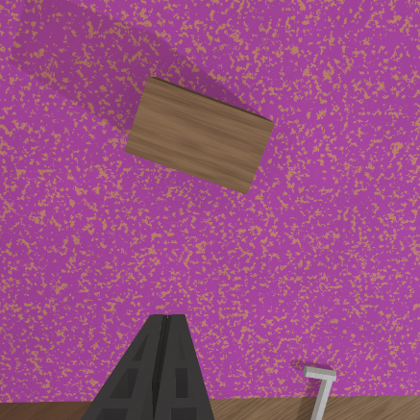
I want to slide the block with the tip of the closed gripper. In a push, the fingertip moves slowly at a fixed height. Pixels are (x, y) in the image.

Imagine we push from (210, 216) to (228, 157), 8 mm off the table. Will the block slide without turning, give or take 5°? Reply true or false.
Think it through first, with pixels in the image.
In the image, it goes mostly up.
The center of mass is at (199, 132).
The push's line passes right of the center of mass.
Pushing up, right of the center of mass, turns it counterclockwise.
Answer: false
